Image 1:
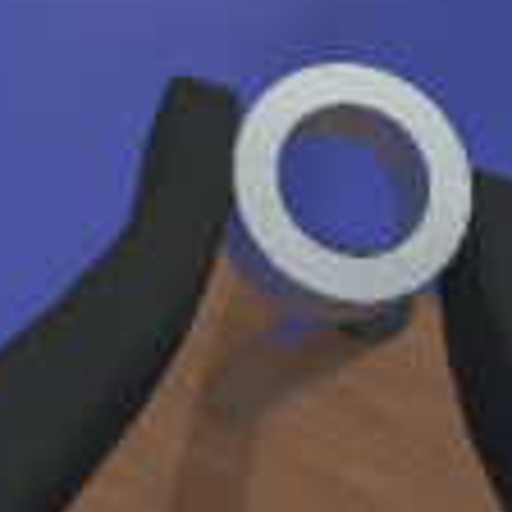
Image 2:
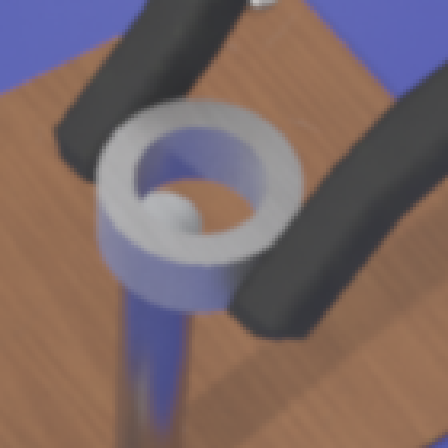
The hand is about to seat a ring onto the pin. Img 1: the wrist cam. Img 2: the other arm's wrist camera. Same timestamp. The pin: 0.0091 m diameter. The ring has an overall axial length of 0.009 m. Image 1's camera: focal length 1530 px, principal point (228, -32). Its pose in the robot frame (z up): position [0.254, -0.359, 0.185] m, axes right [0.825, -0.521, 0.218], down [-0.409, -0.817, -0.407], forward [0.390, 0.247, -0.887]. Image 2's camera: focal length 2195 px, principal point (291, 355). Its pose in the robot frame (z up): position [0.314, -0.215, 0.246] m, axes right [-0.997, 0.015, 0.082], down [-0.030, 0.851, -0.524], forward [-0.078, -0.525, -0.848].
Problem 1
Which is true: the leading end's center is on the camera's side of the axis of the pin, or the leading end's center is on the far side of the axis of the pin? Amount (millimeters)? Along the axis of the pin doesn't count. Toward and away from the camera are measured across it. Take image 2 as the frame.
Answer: Camera's side, 8.4 mm
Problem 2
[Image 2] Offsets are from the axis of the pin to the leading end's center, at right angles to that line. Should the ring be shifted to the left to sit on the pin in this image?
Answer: Yes
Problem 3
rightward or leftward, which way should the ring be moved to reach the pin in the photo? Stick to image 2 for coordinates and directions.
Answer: leftward
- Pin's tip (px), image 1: (369, 296)
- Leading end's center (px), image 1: (324, 207)
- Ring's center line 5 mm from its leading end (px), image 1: (340, 192)
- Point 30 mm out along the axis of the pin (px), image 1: (484, 214)
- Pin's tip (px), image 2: (160, 224)
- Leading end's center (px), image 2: (196, 231)
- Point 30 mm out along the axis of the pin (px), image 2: (170, 53)
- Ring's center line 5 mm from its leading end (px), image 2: (198, 203)
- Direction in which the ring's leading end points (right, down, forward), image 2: [-0.08, 0.52, 0.85]
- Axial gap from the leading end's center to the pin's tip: 11.1 mm
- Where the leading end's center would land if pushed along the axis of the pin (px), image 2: (191, 289)
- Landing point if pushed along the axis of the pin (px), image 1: (292, 237)
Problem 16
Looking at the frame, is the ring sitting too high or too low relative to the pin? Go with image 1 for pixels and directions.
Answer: Too high
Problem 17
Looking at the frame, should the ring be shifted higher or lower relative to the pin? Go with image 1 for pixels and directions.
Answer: Lower
